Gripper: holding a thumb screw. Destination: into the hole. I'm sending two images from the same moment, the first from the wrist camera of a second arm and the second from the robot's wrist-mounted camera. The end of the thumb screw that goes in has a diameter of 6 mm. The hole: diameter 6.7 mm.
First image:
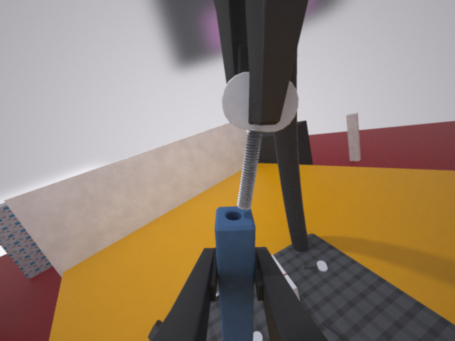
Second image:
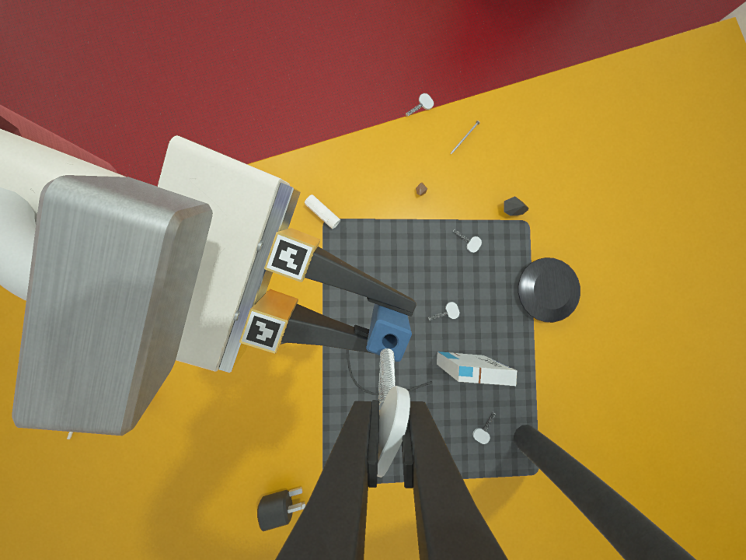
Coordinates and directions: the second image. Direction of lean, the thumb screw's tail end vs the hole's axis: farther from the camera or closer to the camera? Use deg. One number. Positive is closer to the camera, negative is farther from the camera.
-9
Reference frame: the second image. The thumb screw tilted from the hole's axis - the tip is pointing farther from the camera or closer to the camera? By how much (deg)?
Closer, 9°
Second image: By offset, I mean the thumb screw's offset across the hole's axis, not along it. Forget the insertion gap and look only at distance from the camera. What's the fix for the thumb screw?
Move it toward the camera.
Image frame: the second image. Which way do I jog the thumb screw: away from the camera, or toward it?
toward
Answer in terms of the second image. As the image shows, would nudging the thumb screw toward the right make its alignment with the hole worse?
No
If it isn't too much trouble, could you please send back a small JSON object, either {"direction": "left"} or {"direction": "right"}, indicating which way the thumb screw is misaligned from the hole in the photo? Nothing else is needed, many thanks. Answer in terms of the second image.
{"direction": "left"}
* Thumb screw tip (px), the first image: (243, 206)
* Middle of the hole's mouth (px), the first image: (233, 214)
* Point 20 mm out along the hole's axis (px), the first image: (232, 169)
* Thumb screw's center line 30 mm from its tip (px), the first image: (254, 133)
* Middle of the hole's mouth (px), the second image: (389, 342)
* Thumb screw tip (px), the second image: (387, 354)
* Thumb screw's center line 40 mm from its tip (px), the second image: (387, 429)
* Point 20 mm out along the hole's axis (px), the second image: (390, 362)
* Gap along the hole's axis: 4 mm
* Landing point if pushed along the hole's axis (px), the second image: (387, 350)
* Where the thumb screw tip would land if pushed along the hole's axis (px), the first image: (243, 213)
